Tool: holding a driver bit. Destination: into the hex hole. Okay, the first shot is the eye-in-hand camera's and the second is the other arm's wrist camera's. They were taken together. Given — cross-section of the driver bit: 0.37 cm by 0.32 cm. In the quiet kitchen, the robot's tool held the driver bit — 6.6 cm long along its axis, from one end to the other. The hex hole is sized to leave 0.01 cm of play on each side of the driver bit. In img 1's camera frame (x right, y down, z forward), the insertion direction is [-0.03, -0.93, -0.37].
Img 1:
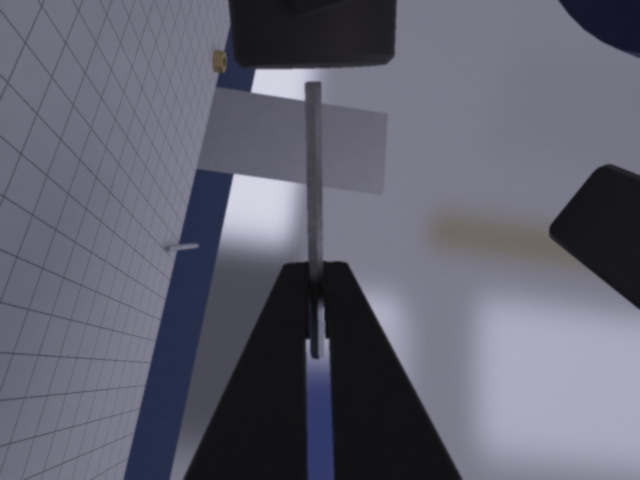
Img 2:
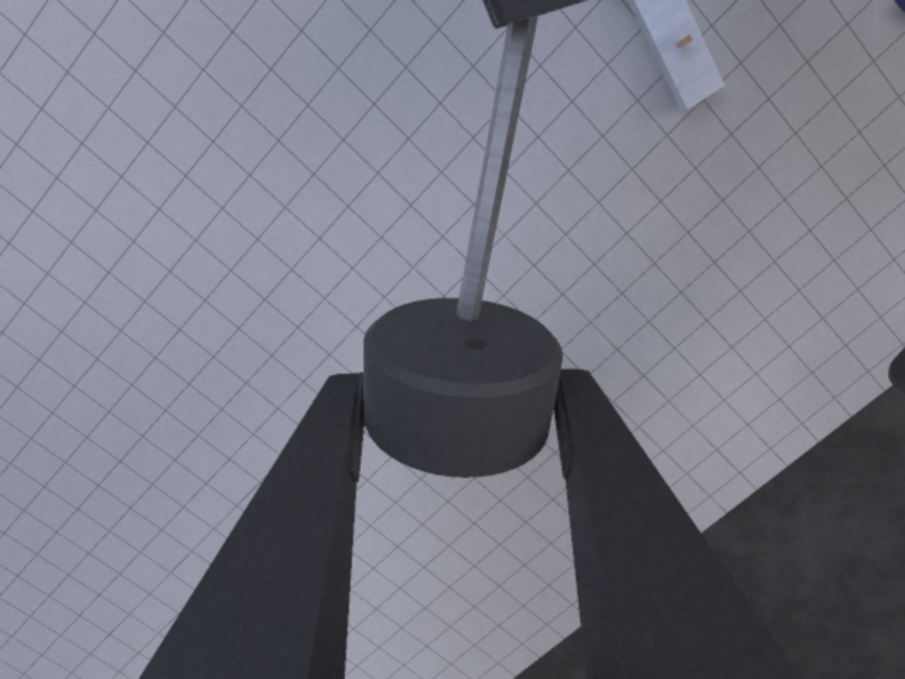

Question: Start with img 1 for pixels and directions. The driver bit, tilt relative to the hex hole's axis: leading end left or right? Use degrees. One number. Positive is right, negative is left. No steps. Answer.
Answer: 1

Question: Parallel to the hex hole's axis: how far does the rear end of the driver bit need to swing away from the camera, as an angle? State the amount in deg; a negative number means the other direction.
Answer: 5

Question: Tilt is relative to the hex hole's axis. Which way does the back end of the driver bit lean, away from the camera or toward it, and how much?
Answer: Toward the camera, 5 degrees.

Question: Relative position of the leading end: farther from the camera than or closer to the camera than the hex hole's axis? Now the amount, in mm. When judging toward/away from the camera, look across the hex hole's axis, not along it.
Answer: Farther, 1.6 mm

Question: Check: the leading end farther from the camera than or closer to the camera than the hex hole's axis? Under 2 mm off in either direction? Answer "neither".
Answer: neither
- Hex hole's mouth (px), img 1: [328, 65]
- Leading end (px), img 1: [312, 81]
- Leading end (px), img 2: [466, 317]
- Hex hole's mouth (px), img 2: [476, 343]
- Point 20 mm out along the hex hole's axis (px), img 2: [488, 220]
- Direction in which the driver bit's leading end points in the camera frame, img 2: [-0.16, 0.88, 0.45]
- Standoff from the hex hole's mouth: 3.0 mm
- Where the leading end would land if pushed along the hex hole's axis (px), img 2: [465, 333]
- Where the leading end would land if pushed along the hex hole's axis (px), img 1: [312, 66]

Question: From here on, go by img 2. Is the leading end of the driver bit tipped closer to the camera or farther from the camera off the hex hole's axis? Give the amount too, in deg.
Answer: Closer, 1°

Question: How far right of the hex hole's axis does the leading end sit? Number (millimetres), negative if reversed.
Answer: -1.8

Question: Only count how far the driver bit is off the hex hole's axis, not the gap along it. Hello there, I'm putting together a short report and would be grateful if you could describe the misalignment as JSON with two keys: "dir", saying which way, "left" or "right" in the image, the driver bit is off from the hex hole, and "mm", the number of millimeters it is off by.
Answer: {"dir": "left", "mm": 1.8}
